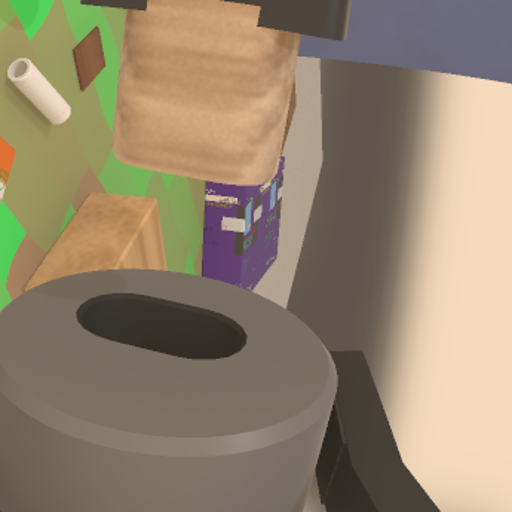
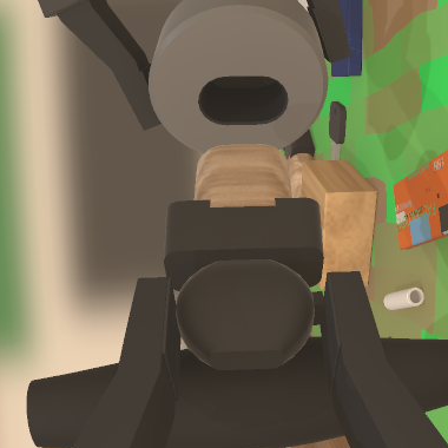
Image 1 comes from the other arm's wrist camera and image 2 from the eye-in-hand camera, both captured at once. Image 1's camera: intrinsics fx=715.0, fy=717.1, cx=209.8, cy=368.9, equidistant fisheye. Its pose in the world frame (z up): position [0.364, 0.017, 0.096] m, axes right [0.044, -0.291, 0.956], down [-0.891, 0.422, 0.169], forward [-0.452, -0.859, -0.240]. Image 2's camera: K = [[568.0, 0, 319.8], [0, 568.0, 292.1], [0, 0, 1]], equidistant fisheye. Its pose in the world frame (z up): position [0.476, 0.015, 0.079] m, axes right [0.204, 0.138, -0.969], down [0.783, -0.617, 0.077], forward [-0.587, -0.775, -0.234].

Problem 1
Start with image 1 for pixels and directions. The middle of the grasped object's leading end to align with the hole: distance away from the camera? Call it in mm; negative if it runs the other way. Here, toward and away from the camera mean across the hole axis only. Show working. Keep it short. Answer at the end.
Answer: Image 1: leading end at [193, 164], hole at [161, 323]
Image 2: leading end at [242, 166], hole at [243, 101]
Let g be the gap along the axis, d the offset away from image 1's camera, and s the offset to the right in image 1
s ≈ 2.0 mm
In image 1 it looks 26.7 mm out along the axis: 0.89 g + 0.45 d = 26.7
In image 2 it looks 19.8 mm out along the axis: 0.51 g + 0.83 d + 0.21 s = 19.8
Solving: g = 26.4 mm, d = 7.1 mm
So: -7.1
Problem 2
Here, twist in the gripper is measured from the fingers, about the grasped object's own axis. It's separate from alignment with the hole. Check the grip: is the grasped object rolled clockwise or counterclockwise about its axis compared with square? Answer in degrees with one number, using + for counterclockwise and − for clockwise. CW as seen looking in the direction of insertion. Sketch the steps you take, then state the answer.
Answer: Across its leading end, its midline runs from [119, 151] to [270, 180]
Square in the fingers, that would run from [119, 151] to [270, 180]
So it's rolled about 0°
So: 0
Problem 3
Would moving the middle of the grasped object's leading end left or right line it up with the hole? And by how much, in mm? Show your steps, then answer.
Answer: Leading end at [193, 164], hole at [161, 323]
Gap along the axis ≈ 26.4 mm
Pushed straight in, it lands at [174, 307]
Its miss has a component of 11.1 px right
Scale that way ≈ 5.71 px/mm
Offset = 11.1 / 5.71 = 1.9 mm
So: left, 1.9 mm
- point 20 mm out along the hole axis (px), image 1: [174, 212]
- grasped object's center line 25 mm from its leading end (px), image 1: [213, 15]
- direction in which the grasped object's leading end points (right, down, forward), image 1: [-0.14, 0.85, 0.50]
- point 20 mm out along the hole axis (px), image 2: [243, 134]
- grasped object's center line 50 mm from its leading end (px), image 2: [244, 293]
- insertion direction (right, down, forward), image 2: [-0.10, -0.77, 0.63]
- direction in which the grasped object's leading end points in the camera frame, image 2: [-0.10, -0.77, 0.63]
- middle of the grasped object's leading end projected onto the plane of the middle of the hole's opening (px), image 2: [242, 119]
